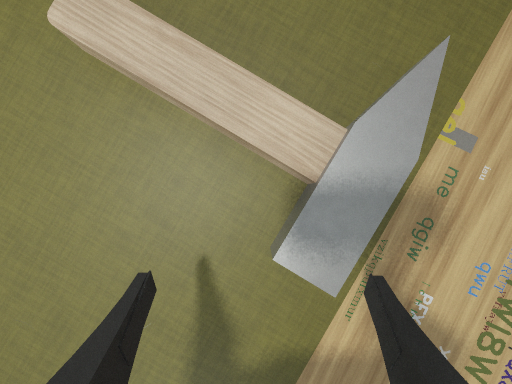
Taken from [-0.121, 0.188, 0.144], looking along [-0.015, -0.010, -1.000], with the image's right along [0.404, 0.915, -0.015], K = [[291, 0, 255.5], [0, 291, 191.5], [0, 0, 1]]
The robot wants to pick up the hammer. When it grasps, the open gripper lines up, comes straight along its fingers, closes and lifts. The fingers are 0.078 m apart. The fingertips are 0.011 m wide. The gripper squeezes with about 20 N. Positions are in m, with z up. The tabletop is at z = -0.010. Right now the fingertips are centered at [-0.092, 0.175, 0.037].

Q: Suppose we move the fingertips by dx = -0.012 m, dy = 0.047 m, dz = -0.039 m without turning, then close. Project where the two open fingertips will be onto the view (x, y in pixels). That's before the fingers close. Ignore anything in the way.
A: [257, 197] and [413, 199]

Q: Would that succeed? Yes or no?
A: Yes
